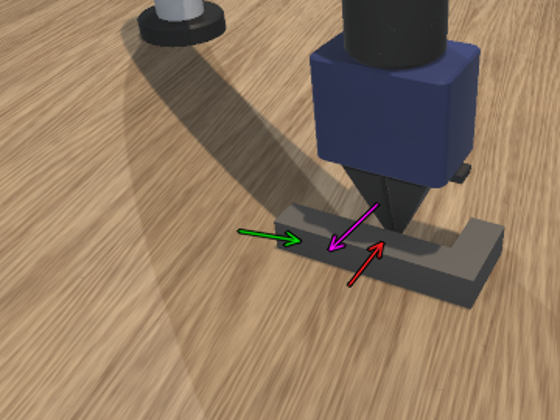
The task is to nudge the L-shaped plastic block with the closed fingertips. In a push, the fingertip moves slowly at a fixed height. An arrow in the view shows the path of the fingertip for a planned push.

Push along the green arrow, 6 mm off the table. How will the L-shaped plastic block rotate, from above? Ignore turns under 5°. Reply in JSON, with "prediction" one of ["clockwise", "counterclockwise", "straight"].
{"prediction": "straight"}
